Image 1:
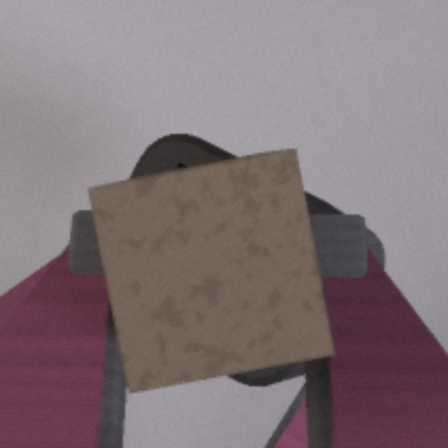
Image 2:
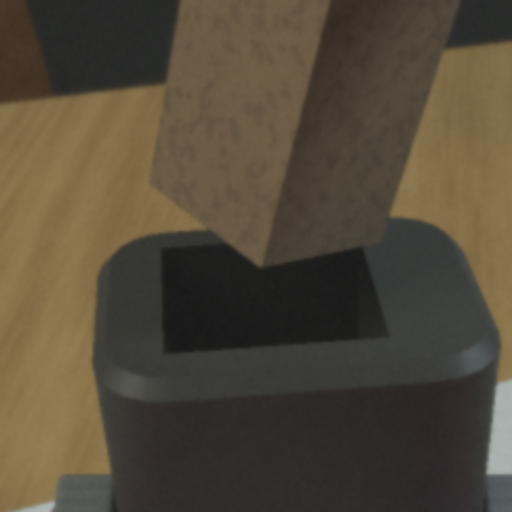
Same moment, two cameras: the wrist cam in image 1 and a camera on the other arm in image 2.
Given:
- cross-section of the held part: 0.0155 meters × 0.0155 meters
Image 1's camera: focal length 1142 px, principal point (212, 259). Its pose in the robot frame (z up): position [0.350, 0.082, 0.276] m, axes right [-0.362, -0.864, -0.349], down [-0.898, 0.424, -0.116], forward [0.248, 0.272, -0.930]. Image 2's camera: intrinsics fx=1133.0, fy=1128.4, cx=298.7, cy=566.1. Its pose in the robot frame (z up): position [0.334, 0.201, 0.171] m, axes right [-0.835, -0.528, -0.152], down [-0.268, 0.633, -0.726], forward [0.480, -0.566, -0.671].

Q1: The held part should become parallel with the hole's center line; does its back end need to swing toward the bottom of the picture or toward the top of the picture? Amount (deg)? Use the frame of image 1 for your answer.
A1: up, 8 degrees

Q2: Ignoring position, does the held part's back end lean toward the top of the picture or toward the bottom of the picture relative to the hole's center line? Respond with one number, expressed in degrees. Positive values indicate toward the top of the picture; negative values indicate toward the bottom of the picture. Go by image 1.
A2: -8

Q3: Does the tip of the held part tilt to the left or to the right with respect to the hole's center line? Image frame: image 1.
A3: left

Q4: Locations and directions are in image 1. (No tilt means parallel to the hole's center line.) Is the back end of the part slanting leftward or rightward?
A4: It slants rightward.

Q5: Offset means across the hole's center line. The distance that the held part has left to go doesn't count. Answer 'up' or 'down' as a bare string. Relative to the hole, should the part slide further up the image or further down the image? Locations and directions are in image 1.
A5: down

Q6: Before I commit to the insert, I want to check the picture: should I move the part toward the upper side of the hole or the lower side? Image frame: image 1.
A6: Move it toward the lower side in the picture.

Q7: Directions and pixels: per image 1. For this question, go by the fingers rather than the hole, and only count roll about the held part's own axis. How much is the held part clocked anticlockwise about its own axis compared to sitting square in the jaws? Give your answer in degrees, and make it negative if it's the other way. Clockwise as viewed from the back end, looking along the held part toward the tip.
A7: 12
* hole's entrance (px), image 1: (205, 250)
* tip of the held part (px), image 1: (215, 217)
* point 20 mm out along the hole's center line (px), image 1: (165, 241)
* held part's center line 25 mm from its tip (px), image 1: (214, 228)
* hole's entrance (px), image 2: (268, 289)
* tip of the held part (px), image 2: (266, 214)
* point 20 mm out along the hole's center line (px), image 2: (257, 63)
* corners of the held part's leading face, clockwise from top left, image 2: (148, 184), (270, 167), (380, 243), (260, 269)
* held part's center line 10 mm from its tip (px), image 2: (293, 108)
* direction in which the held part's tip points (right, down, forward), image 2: [-0.25, 0.72, 0.64]
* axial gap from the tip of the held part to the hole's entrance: 5 mm
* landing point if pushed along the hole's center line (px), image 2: (268, 262)
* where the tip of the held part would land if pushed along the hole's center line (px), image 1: (223, 220)
